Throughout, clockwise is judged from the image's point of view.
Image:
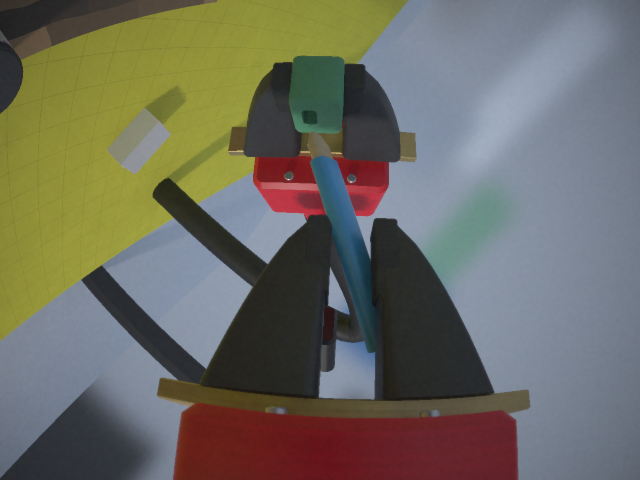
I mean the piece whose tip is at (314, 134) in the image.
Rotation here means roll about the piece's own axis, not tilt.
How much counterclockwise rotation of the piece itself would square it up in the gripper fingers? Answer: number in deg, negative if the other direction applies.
-31.5
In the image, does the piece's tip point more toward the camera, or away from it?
Away
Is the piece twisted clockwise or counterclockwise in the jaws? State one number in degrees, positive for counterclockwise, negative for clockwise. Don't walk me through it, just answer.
+31.5
